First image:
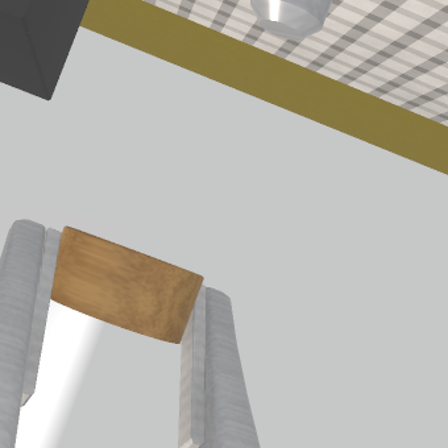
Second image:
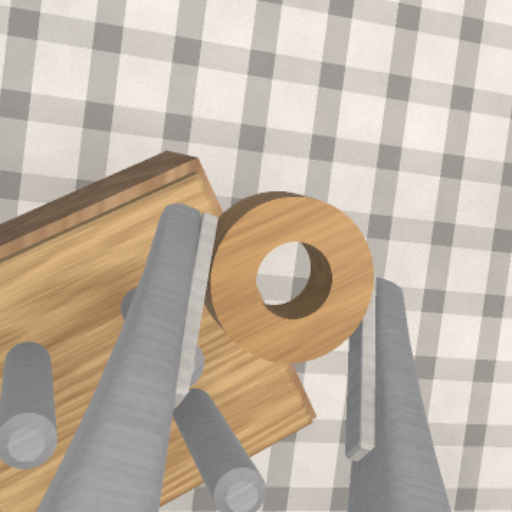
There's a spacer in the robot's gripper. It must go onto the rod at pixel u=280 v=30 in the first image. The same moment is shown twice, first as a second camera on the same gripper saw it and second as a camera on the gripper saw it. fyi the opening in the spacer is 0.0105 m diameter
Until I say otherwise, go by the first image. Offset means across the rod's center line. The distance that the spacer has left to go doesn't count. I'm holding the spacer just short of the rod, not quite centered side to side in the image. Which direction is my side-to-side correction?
Rightward.

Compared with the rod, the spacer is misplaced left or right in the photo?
Left

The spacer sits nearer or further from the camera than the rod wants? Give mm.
Further, 22.4 mm.

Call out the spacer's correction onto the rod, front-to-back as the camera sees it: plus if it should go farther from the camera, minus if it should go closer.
-22.4 mm

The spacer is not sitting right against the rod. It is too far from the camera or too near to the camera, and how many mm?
Too far from the camera, by 22.4 mm.
